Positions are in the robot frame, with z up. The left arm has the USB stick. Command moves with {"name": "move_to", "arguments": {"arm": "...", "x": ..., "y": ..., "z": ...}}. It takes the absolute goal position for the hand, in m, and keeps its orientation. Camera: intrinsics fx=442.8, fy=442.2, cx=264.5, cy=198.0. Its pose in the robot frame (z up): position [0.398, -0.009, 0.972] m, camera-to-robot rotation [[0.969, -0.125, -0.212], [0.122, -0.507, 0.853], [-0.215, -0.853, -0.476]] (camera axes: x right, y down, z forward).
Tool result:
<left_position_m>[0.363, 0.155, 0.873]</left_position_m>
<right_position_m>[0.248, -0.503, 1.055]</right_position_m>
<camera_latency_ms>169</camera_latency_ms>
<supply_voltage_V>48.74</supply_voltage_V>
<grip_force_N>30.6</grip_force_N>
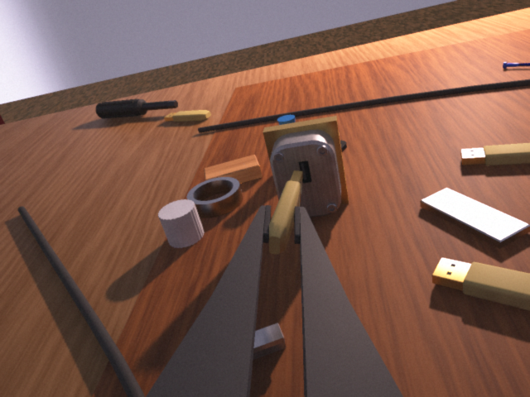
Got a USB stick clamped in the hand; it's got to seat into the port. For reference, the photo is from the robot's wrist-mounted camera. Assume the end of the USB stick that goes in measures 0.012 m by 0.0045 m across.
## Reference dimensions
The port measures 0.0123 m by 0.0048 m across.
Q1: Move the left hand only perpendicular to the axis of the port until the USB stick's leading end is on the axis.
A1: {"name": "move_to", "arguments": {"arm": "left", "x": 0.367, "y": 0.155, "z": 0.874}}
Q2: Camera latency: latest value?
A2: 169 ms
